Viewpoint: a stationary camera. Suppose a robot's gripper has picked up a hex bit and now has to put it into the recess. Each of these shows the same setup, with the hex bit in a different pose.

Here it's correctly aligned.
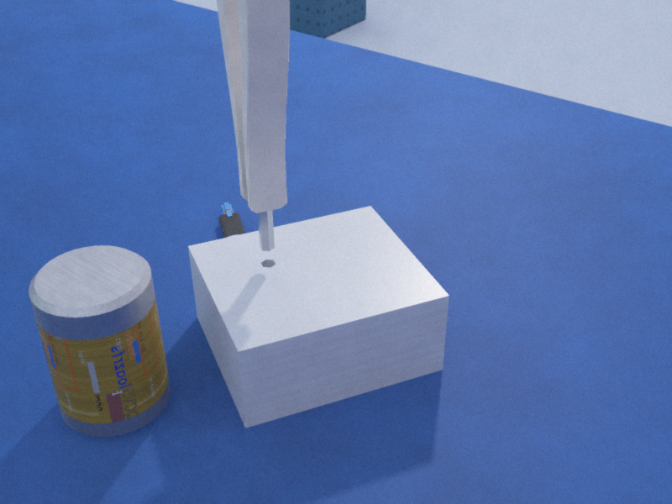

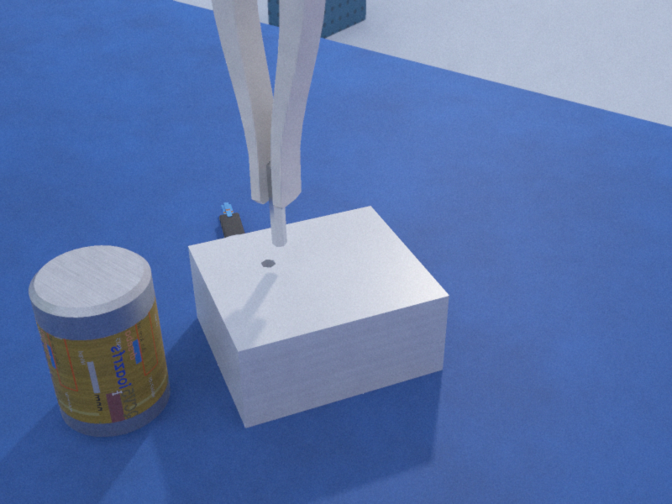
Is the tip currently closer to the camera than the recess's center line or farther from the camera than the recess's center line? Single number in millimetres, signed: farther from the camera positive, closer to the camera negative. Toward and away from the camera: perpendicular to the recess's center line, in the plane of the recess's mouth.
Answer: 1.2
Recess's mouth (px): [268, 263]
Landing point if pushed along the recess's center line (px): [280, 260]
